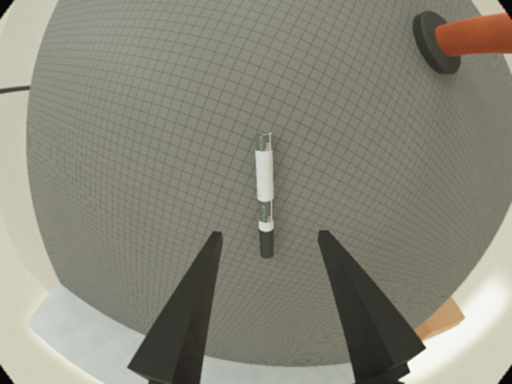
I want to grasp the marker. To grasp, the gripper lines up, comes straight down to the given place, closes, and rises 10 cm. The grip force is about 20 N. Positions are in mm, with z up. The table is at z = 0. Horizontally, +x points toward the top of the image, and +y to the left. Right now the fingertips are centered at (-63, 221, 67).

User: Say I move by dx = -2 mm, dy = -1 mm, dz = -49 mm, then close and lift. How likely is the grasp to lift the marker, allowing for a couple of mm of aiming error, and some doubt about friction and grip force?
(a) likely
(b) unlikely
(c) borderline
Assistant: b
